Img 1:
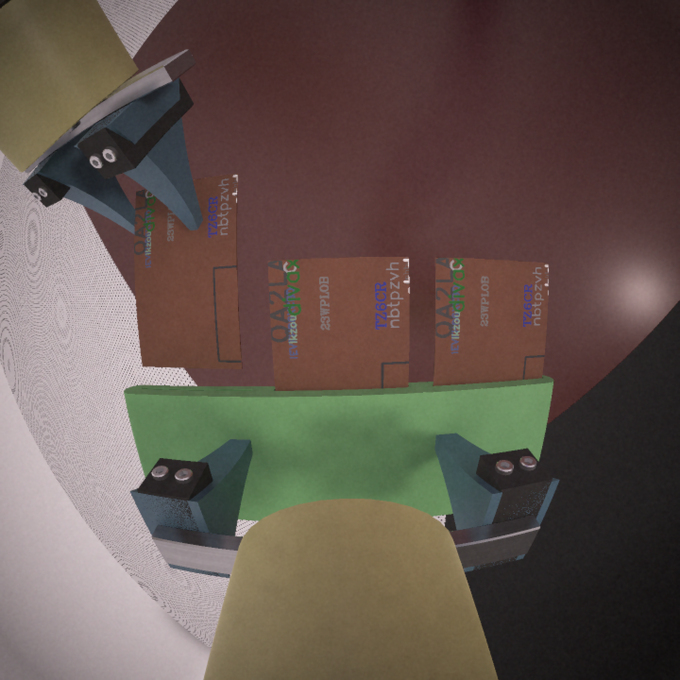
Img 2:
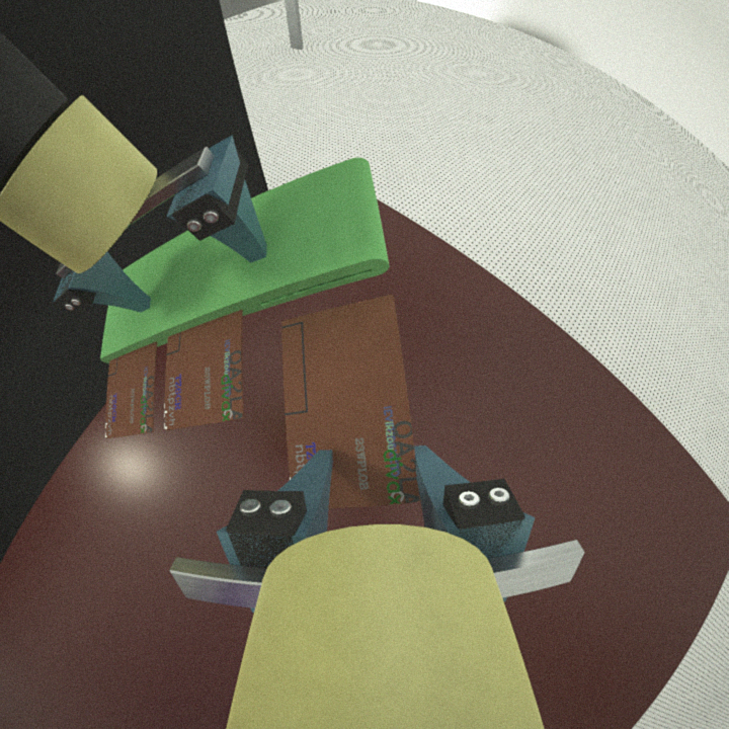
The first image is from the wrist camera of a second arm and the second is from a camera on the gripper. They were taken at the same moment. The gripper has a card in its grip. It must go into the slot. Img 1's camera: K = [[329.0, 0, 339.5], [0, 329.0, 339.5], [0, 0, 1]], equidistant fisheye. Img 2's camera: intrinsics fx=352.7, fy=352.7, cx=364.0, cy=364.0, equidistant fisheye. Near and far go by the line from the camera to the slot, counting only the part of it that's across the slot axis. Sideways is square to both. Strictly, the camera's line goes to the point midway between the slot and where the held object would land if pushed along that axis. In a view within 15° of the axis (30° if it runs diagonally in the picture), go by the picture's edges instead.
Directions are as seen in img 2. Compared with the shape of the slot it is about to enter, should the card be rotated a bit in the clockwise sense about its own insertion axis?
No
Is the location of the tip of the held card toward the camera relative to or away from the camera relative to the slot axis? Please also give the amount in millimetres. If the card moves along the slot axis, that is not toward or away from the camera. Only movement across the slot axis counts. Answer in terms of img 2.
7.8 mm away
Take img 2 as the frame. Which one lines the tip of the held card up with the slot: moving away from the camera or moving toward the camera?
Toward
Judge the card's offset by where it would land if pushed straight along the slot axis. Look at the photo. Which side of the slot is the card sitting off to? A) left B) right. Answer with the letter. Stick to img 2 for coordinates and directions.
B
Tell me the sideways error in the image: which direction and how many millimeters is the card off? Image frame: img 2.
Right, 9.5 mm
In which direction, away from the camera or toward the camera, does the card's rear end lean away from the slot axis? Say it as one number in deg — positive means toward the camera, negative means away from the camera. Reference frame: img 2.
0
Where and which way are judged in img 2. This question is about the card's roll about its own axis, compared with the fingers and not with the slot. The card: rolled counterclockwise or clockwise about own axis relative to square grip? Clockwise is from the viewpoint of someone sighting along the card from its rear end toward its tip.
Counterclockwise
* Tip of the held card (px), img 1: (188, 367)
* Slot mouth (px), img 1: (191, 389)
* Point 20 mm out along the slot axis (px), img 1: (186, 344)
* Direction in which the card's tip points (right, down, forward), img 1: [0.01, 0.98, 0.18]
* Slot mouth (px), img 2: (311, 288)
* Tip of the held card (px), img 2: (334, 307)
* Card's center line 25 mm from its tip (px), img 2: (339, 360)
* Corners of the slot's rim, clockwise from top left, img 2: (260, 303), (368, 270), (369, 272), (262, 304)
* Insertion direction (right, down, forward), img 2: [-0.12, -0.95, 0.29]
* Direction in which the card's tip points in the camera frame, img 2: [-0.10, -0.95, 0.28]
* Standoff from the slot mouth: 6.8 mm
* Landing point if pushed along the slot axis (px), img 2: (333, 294)
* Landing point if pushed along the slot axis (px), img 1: (190, 381)
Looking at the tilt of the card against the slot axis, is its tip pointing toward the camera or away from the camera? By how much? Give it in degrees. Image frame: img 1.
0 degrees
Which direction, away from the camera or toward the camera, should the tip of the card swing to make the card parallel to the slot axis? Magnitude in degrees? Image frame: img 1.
0 degrees
